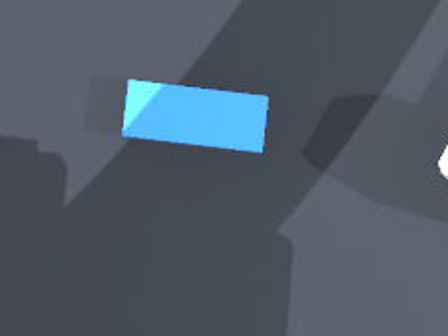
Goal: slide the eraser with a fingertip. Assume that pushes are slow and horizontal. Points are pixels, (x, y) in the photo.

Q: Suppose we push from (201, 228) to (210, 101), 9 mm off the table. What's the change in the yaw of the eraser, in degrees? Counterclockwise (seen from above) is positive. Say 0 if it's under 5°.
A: 30

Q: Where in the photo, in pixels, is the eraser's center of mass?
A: (194, 116)

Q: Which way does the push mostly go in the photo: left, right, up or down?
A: up
